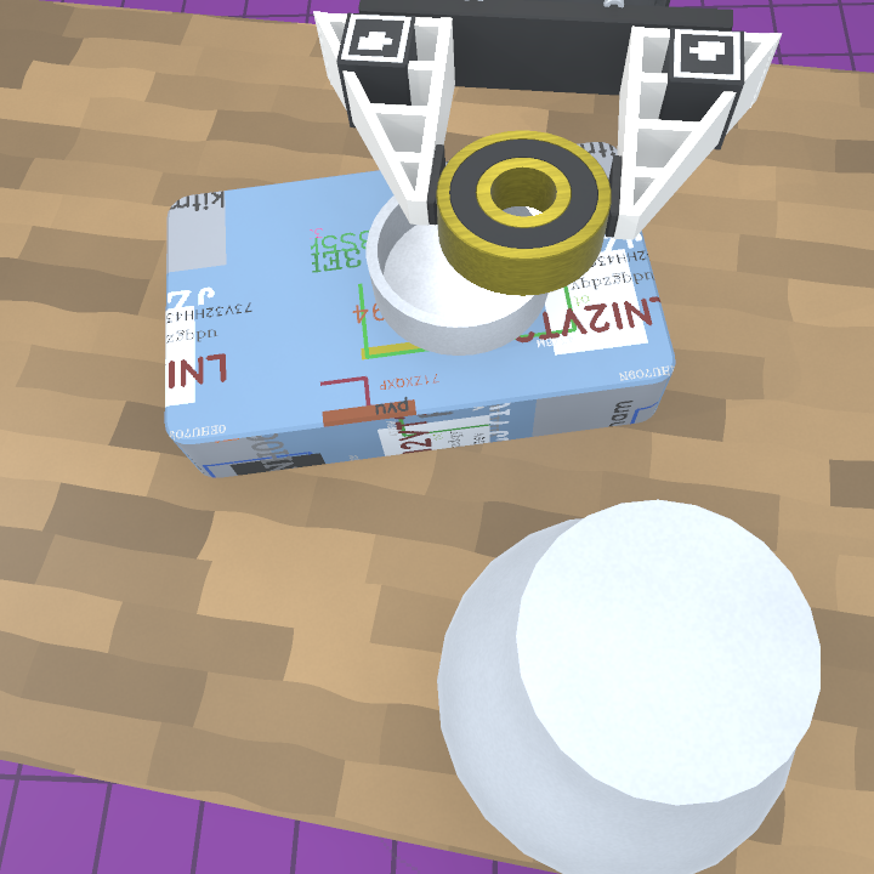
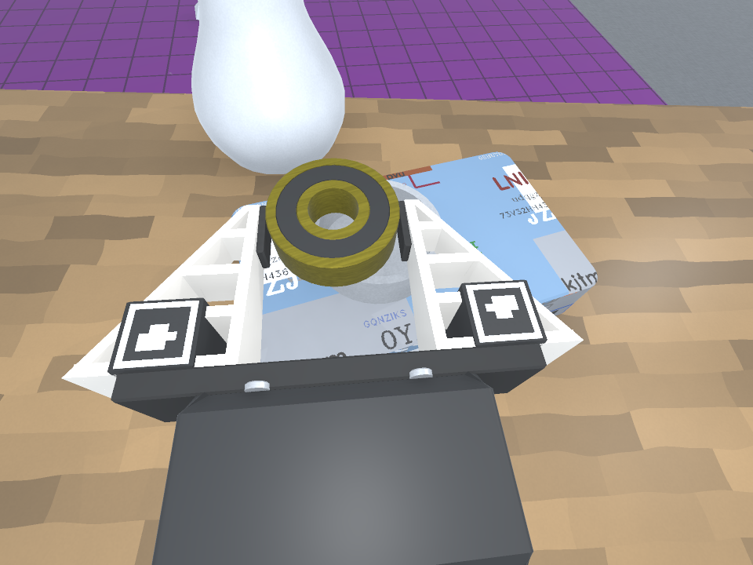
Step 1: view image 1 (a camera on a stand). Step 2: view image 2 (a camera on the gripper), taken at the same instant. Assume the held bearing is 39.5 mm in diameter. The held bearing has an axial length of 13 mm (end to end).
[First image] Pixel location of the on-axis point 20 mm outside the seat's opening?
(456, 191)
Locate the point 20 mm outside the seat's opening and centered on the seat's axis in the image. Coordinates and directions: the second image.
(381, 183)
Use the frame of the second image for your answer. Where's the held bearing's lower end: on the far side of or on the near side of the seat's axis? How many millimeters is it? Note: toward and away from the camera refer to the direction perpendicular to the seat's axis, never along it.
Near side, 5 mm
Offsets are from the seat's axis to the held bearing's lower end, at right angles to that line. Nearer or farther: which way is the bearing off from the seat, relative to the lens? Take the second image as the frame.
Nearer
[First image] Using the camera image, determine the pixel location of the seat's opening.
(459, 246)
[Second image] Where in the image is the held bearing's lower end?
(335, 231)
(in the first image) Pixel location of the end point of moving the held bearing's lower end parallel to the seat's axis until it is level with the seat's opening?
(520, 237)
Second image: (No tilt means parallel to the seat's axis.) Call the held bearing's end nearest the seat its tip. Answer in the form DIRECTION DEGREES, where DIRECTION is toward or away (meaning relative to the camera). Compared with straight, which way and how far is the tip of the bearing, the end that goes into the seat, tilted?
away 5
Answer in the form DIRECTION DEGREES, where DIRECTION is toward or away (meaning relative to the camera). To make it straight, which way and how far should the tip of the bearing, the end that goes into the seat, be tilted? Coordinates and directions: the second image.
toward 5
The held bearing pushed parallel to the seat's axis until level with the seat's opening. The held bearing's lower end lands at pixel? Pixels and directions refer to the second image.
(335, 237)
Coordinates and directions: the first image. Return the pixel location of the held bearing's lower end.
(520, 229)
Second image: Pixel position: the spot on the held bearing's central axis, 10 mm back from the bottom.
(333, 213)
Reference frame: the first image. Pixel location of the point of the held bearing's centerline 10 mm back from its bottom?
(522, 199)
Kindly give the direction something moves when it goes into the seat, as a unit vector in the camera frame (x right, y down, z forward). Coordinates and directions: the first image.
[0.05, 0.39, 0.92]
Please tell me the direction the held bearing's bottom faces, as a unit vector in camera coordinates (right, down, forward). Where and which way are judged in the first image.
[0.03, 0.47, 0.88]
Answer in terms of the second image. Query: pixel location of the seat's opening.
(377, 226)
